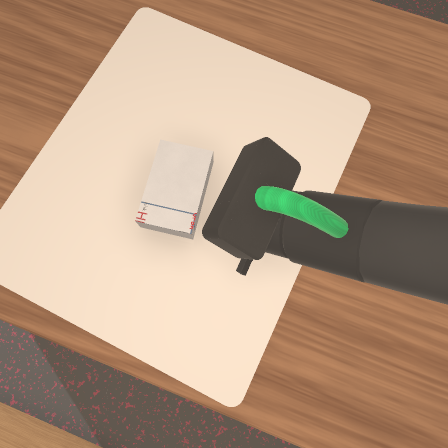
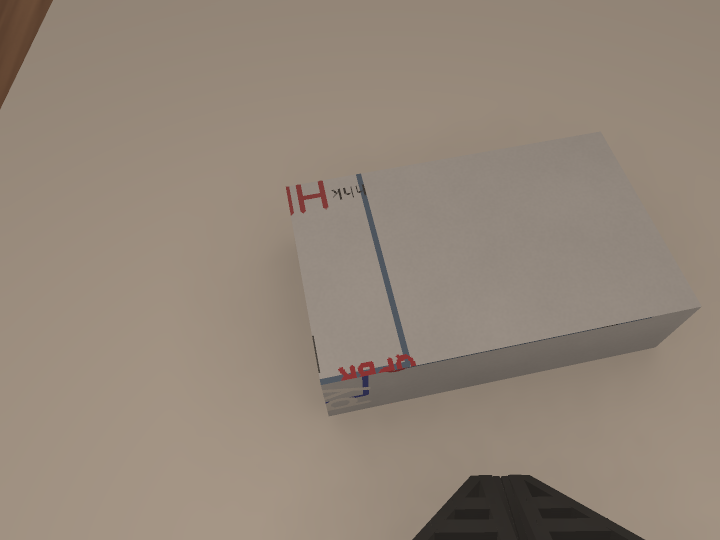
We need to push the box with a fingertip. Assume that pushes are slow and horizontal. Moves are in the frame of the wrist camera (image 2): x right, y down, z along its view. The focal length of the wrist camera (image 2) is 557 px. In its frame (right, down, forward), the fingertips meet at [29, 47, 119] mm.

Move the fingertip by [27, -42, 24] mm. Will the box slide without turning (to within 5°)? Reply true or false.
false
